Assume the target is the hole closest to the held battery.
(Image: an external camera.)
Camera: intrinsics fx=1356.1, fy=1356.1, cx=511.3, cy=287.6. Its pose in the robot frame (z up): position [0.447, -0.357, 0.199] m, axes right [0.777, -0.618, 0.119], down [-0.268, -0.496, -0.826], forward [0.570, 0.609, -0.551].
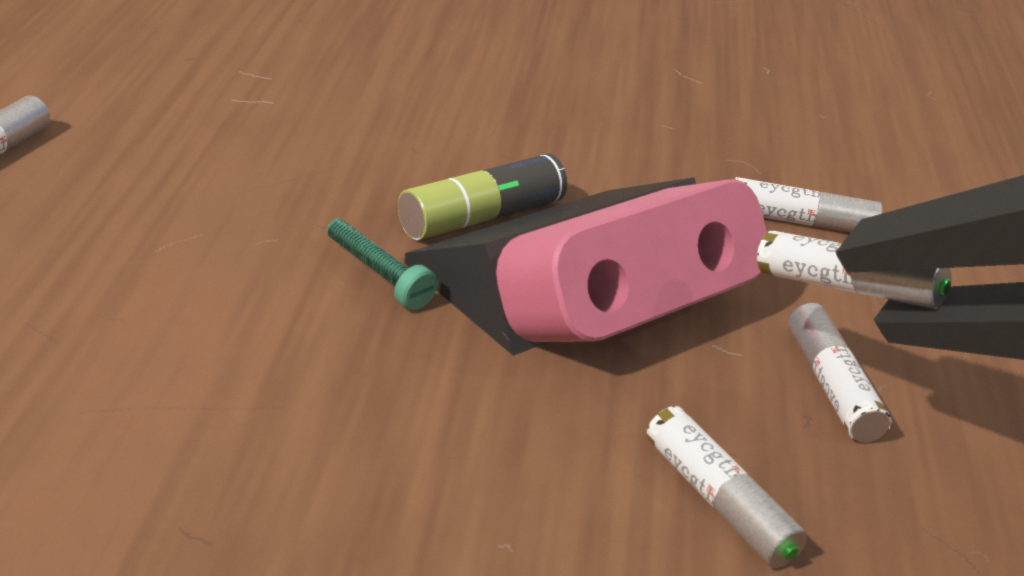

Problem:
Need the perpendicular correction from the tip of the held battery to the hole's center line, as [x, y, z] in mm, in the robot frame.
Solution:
[3.7, 0.9, 1.4]

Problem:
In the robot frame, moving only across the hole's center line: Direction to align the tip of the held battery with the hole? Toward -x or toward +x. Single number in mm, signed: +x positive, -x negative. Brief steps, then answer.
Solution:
Move toward the bottom of the picture ≈ -2.4 mm, along [-0.19, -0.54, -0.82]
Move further from the camera ≈ 3.3 mm, along [0.98, -0.11, -0.16]
x: -2.4 × -0.19 + 3.3 × 0.98 = 3.7 mm
Answer: 3.7

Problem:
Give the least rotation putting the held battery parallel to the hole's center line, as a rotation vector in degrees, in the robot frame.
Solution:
[-17, -6, -9]

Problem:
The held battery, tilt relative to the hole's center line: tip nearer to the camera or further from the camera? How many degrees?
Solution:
nearer, 14°

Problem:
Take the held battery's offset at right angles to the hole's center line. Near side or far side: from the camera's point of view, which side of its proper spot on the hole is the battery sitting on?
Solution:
Near side

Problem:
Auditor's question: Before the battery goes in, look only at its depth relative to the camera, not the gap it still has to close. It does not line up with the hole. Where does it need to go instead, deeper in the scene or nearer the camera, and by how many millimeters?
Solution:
Deeper in the scene, 3.3 mm

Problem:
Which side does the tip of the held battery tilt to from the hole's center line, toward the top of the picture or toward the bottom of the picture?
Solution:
up

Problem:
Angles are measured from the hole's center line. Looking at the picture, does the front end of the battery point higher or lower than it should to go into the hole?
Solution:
higher

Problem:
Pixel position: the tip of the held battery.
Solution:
(767, 251)

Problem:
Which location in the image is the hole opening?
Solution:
(716, 246)

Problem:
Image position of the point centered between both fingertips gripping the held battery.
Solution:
(869, 281)

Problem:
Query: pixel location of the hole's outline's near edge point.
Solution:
(697, 248)

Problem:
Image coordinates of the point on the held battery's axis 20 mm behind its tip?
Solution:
(843, 266)

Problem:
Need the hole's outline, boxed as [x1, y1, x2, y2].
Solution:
[697, 221, 734, 271]

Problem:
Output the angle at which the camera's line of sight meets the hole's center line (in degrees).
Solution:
44°

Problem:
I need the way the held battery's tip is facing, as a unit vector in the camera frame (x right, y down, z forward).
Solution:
[-0.76, -0.19, 0.62]

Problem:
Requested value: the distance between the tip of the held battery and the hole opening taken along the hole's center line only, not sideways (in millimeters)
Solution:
20.6 mm

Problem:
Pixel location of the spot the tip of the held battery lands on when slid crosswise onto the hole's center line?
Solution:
(775, 241)

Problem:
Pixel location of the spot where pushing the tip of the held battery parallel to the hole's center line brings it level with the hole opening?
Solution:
(707, 256)
